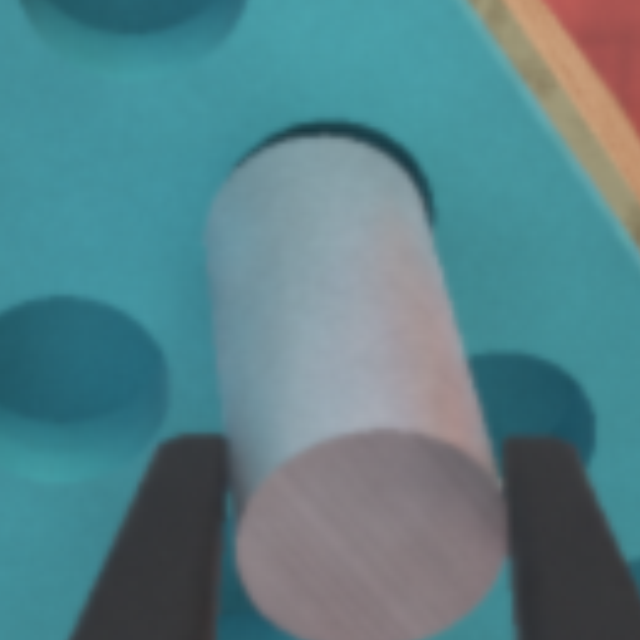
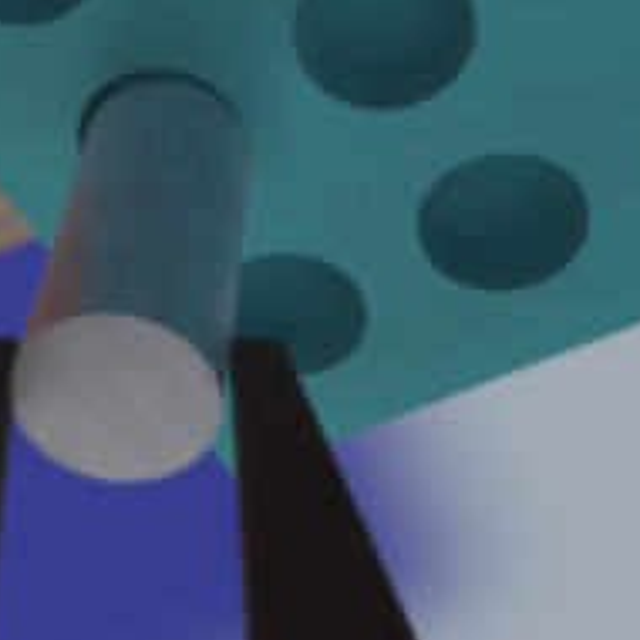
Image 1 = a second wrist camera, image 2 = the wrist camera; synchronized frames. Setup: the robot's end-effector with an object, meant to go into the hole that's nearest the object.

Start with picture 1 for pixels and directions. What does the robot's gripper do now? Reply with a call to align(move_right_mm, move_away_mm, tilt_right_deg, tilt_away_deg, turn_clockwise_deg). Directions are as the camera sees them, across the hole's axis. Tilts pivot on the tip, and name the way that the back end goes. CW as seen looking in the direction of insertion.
align(1.1, 0.3, 1, -3, 0)

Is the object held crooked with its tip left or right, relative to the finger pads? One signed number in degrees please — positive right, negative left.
-7

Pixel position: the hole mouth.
(325,221)

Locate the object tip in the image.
(315,235)

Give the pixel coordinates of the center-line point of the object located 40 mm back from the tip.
(366,501)

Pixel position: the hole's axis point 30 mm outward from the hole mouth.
(363,390)

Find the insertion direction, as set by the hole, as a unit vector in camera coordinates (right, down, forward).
[-0.12, -0.44, 0.89]

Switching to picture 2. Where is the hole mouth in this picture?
(161,143)

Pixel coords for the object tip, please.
(168,157)

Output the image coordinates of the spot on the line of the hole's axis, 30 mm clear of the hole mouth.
(127,299)

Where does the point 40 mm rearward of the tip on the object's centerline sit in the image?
(122,367)

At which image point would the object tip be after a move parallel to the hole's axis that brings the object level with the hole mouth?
(170,144)

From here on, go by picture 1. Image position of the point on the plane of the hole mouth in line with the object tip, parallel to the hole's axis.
(312,221)

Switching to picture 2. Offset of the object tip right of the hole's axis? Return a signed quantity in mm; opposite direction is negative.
1

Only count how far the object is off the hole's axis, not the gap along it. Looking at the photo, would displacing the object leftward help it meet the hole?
Yes
